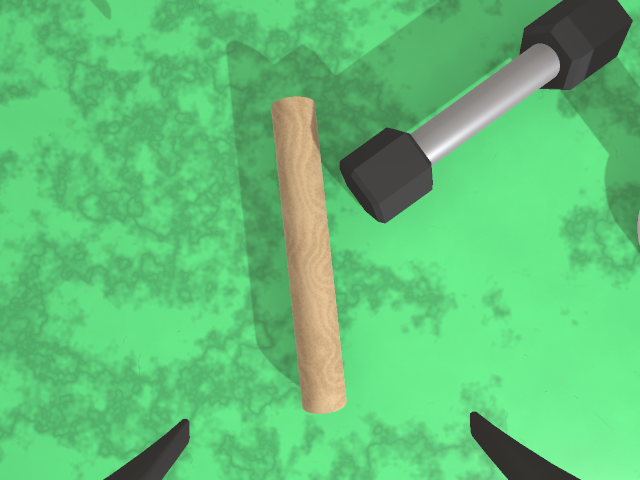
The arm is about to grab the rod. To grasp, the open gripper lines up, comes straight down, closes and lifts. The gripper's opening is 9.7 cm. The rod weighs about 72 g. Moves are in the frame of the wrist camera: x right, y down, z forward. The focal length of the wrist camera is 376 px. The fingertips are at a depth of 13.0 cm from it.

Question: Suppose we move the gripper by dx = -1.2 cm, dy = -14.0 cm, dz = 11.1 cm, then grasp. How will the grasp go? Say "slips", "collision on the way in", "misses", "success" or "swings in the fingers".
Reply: success
